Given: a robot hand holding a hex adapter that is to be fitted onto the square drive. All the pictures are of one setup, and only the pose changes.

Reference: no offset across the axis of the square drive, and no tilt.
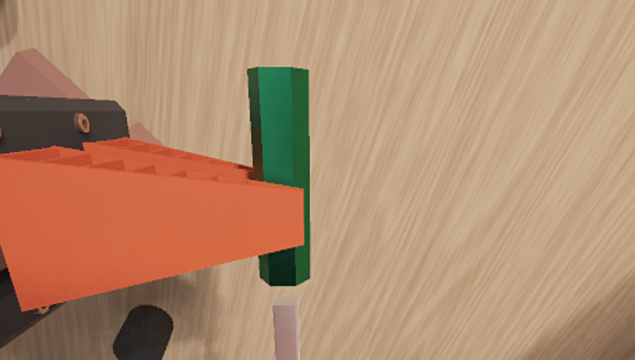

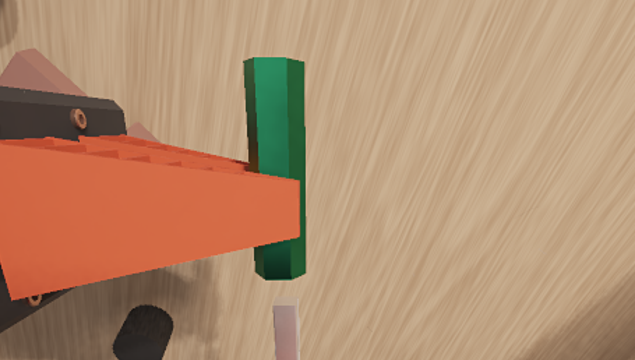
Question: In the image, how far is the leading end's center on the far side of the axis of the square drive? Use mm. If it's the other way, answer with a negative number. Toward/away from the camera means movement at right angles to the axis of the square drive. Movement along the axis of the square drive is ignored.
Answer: -0.4

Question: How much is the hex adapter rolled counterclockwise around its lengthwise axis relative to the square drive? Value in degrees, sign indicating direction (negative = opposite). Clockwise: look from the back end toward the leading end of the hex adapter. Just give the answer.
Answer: 0

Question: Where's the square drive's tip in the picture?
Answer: [285, 300]

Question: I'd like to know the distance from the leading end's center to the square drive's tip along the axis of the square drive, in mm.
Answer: 7.8

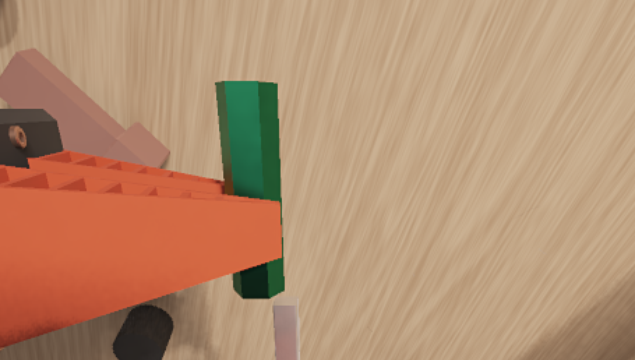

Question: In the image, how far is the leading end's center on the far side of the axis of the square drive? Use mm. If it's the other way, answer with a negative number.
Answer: -1.0

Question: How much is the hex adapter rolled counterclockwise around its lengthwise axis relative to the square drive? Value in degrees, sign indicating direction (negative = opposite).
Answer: +1

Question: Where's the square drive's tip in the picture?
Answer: [285, 300]

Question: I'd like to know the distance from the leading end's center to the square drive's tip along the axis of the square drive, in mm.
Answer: 3.5

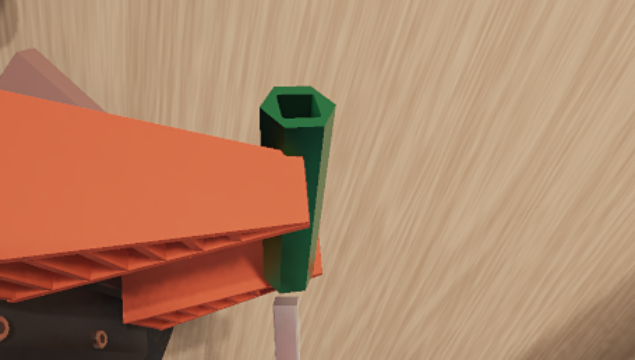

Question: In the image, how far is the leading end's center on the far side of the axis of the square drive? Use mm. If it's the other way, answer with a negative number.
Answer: +1.1

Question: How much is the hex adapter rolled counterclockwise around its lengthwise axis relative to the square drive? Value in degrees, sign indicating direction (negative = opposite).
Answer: +16

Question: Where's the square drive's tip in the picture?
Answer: [285, 300]

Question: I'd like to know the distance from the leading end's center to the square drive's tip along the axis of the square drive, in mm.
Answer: 6.9

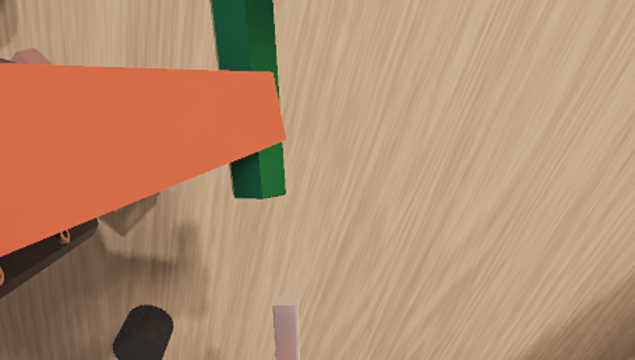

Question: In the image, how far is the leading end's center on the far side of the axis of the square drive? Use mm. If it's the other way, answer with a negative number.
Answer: -3.6

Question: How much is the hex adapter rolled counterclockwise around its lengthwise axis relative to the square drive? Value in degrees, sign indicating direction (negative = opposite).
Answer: -14

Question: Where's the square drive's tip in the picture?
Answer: [285, 300]

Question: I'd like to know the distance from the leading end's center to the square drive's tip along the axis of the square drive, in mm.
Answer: 28.5

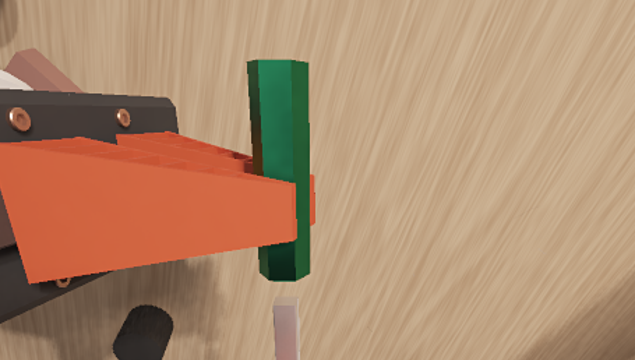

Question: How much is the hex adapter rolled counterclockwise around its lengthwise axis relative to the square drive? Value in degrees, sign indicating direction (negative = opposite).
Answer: 0

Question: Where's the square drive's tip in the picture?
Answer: [285, 300]

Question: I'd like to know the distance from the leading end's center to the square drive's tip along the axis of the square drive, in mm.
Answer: 7.6

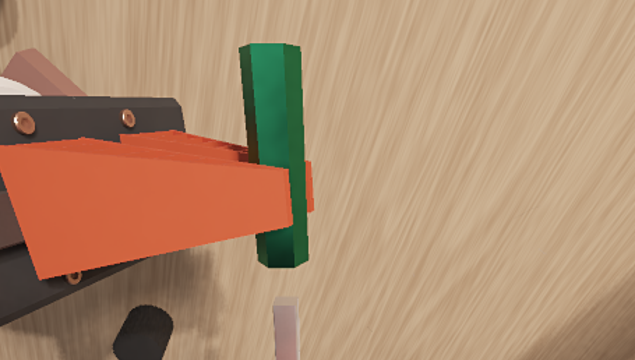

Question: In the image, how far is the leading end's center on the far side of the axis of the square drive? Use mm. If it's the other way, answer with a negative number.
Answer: +1.5

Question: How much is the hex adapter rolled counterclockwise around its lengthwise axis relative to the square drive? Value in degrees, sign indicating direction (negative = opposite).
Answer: +2

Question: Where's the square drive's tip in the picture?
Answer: [285, 300]

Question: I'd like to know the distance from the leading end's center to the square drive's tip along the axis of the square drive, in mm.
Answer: 10.5

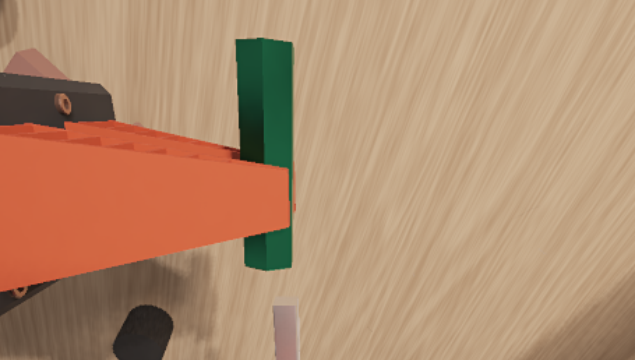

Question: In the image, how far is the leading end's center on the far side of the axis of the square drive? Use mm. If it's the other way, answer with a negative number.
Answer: -1.3

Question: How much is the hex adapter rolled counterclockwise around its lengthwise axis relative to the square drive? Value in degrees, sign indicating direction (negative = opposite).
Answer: -28

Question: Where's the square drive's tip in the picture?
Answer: [285, 300]

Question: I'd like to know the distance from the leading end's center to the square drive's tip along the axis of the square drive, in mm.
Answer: 10.9
